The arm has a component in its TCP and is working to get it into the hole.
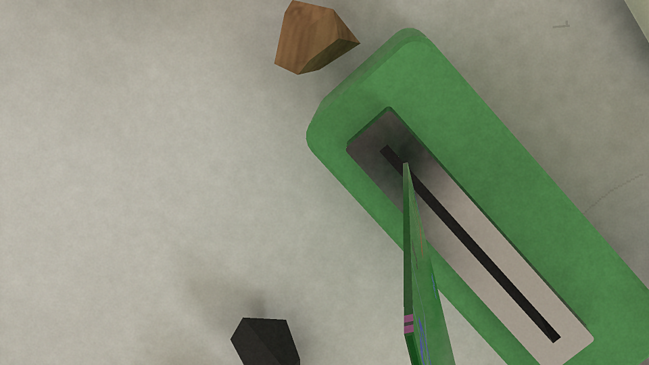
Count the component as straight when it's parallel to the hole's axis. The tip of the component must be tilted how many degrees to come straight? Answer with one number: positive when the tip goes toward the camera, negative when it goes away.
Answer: +2°
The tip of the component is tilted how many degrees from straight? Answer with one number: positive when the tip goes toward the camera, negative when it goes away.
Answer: -2°
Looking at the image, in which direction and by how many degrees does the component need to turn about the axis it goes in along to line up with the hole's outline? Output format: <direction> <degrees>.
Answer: counterclockwise 28
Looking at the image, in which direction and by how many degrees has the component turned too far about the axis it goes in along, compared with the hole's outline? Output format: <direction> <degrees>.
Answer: clockwise 28
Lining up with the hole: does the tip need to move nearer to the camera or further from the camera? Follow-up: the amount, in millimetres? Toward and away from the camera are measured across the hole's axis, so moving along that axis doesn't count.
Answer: 4.1 mm nearer
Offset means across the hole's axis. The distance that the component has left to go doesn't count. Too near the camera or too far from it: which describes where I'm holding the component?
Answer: Too far from it.
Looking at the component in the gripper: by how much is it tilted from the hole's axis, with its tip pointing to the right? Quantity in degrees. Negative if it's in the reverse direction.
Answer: 1
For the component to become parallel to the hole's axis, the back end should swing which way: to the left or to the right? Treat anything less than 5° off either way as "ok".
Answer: ok
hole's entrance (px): x=471, y=246
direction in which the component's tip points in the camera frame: [0.09, -0.20, 0.98]
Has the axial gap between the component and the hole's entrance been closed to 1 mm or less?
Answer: no
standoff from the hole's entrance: 11.2 mm
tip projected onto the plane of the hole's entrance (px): x=433, y=275
